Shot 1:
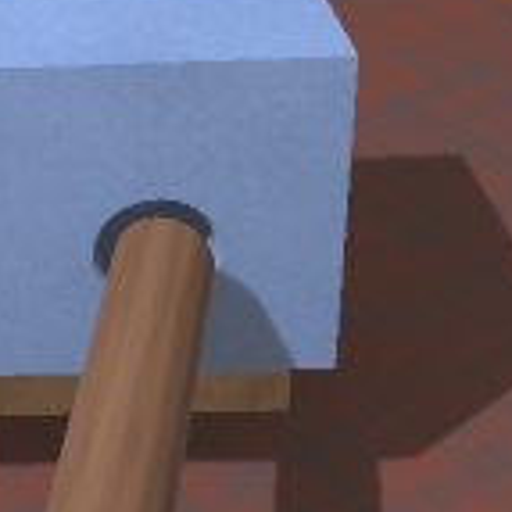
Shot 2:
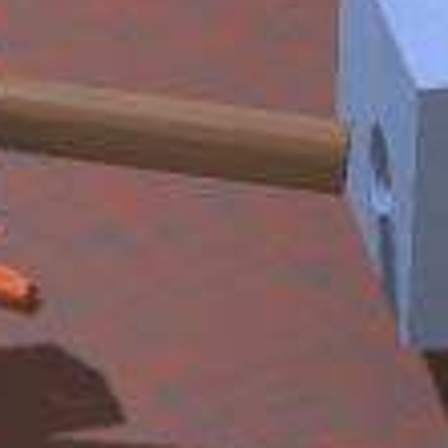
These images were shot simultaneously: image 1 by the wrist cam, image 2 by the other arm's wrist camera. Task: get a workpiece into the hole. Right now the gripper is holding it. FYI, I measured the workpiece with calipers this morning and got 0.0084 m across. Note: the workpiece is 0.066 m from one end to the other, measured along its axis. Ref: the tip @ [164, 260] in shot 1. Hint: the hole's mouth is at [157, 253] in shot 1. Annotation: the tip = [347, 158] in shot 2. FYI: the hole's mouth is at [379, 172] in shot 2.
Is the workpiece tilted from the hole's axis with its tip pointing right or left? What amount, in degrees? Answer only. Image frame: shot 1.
15 deg right
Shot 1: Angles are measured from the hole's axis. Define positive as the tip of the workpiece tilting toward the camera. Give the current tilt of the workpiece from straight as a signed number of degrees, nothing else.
-8
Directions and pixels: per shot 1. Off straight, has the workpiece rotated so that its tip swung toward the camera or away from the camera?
Away from the camera
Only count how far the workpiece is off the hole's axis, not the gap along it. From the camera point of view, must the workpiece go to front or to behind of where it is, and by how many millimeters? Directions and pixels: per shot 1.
To behind, 2.0 mm
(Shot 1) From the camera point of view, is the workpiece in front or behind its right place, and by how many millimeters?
In front, 2.0 mm
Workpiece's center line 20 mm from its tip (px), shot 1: [133, 404]
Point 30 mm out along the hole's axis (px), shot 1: [231, 506]
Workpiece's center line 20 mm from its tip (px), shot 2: [172, 135]
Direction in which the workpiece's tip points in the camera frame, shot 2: [0.99, 0.12, -0.12]
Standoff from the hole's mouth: 3.7 mm
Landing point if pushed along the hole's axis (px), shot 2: [380, 156]
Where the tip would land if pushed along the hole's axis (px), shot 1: [156, 234]
